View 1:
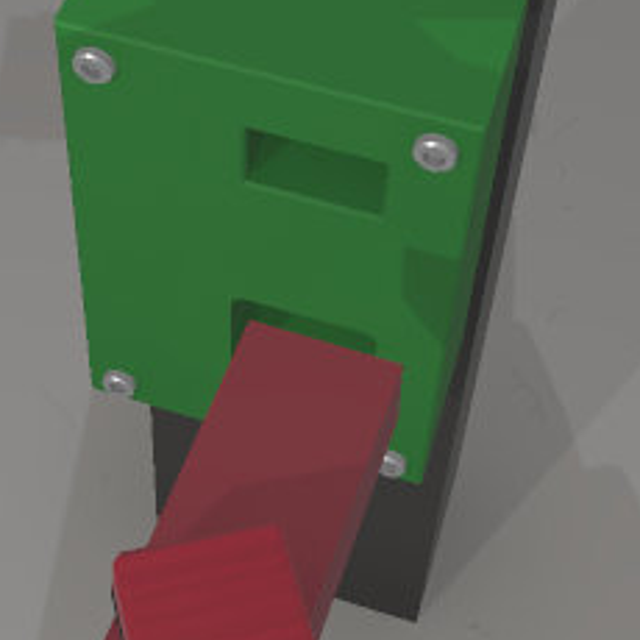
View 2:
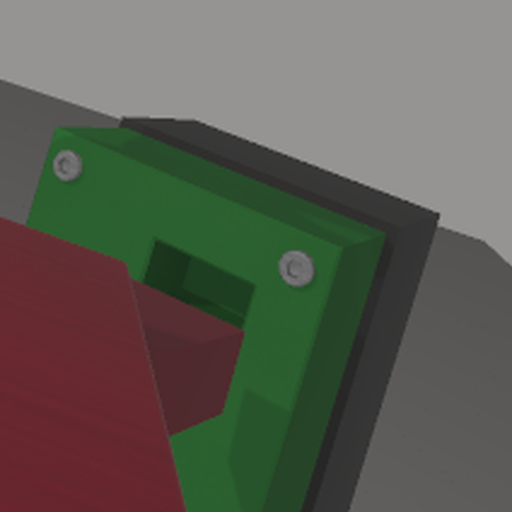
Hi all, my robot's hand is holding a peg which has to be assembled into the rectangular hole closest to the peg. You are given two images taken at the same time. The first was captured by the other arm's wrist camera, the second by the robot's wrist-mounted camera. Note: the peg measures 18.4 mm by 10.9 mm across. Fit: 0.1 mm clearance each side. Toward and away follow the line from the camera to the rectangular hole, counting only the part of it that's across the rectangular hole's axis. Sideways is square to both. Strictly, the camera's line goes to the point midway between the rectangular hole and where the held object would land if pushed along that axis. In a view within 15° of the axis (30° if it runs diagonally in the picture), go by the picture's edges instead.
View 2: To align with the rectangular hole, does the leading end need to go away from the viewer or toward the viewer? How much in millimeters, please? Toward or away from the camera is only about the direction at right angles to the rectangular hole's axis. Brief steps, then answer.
View 2: leading end at (173, 342), rectangular hole at (192, 294)
View 1: leading end at (324, 369), rectangular hole at (313, 175)
Let g be the gap along the axis, d the offset away from view 2's camera, and s the offset downward in view 2
s ≈ 5.2 mm
In view 2 it looks 4.5 mm out along the axis: 0.43 g + 0.9 d - 0.03 s = 4.5
In view 1 it looks 20.6 mm out along the axis: 0.8 g + 0.48 d + 0.37 s = 20.6
Solving: g = 28.4 mm, d = -8.4 mm
So: Away, 8.4 mm
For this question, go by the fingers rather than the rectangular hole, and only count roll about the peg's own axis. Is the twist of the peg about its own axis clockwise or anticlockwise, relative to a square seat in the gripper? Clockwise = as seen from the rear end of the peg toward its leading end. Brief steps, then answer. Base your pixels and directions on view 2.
Across its leading end, its midline runs from (161, 381) to (184, 302)
Square in the fingers, that would run from (159, 380) to (186, 303)
So it's rolled about 4° anticlockwise
So: Anticlockwise
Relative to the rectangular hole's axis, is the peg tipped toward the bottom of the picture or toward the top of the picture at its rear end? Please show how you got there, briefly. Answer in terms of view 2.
Leading end at (173, 342)
10 mm back along its center line: (137, 351)
If it were straight, that would be at (139, 356)
The difference has a component of 5.2 px toward the top of the picture
At about 8.53 px/mm, that's 5.2 / 8.53 = 0.6 mm
Its rear end leans asin(0.6 / 10) = 3° that way, so its leading end points toward the bottom of the picture
So: Up
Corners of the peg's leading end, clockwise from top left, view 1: (249, 319), (403, 364), (398, 419), (250, 374)
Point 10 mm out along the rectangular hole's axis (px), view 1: (290, 235)
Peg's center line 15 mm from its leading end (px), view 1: (281, 476)
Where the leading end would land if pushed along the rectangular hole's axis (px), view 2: (248, 310)
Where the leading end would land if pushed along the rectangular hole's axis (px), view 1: (387, 186)
